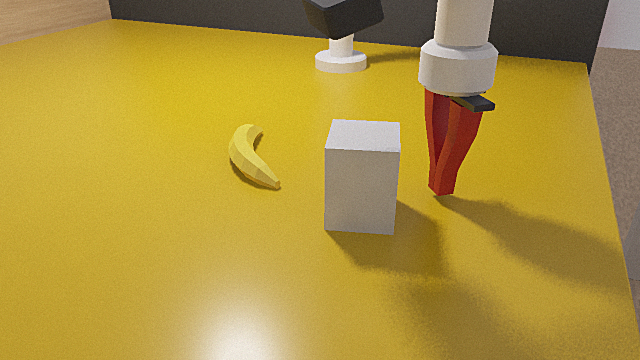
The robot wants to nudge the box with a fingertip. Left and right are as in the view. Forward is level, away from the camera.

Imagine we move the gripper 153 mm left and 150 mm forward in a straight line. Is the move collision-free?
Yes.
